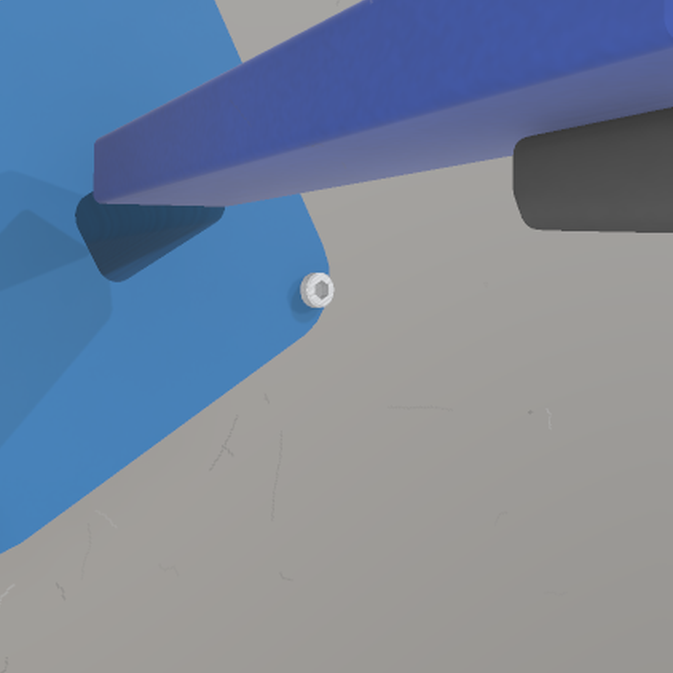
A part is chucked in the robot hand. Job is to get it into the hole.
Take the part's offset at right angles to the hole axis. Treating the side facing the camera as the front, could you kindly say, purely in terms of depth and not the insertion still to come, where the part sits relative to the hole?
In front of it

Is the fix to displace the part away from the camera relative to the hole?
Yes

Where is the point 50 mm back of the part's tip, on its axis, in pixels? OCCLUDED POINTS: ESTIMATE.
(372, 107)

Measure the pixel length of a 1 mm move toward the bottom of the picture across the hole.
6.5

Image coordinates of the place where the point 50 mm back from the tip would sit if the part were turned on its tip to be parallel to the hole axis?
(471, 85)

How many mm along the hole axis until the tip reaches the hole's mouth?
7.7 mm

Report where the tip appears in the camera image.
(163, 172)

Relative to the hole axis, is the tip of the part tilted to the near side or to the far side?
far side

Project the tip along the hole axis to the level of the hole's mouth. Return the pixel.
(135, 180)

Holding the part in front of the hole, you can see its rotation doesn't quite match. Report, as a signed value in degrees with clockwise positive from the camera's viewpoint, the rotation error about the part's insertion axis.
+29 degrees

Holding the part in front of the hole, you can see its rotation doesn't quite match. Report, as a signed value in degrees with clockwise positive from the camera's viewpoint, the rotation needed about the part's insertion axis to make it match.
-29 degrees
